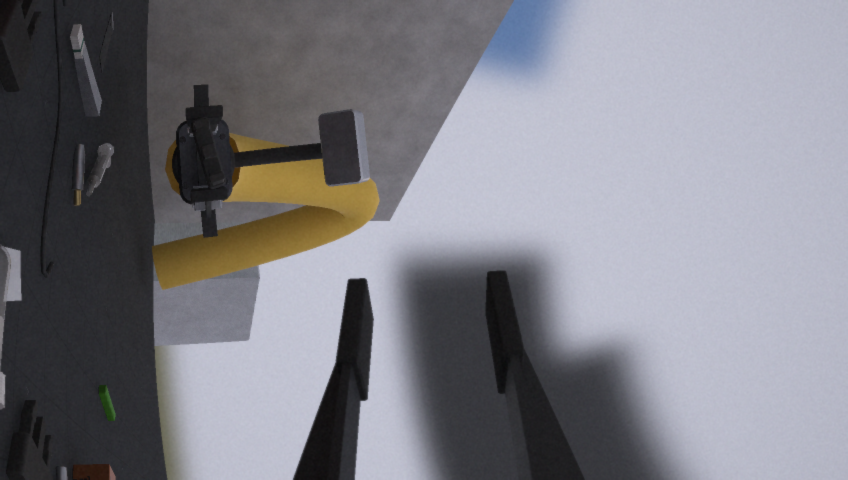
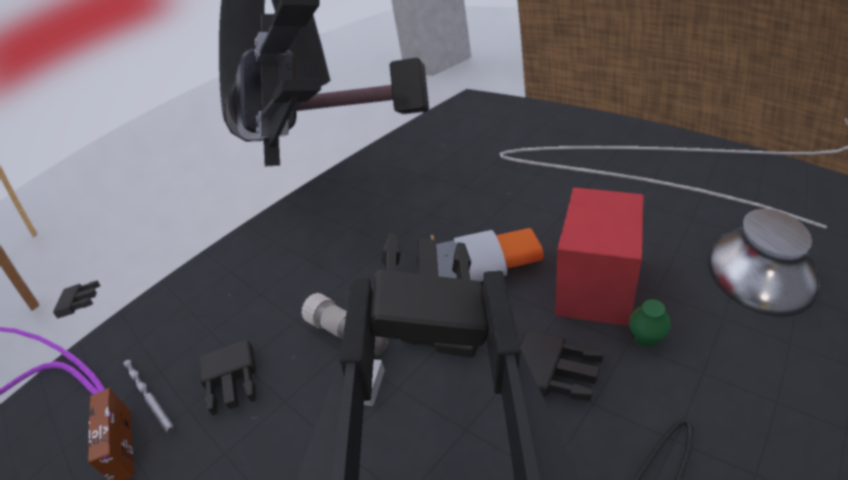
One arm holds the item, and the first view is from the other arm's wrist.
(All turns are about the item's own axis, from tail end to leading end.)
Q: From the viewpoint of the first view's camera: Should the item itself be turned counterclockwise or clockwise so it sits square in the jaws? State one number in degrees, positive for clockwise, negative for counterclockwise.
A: 13
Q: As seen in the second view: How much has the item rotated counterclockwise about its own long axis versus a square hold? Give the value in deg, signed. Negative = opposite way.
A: -13
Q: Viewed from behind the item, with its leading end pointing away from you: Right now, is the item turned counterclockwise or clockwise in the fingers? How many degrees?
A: Clockwise, 13 degrees
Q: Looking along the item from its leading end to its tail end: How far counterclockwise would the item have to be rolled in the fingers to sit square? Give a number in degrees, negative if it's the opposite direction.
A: -13
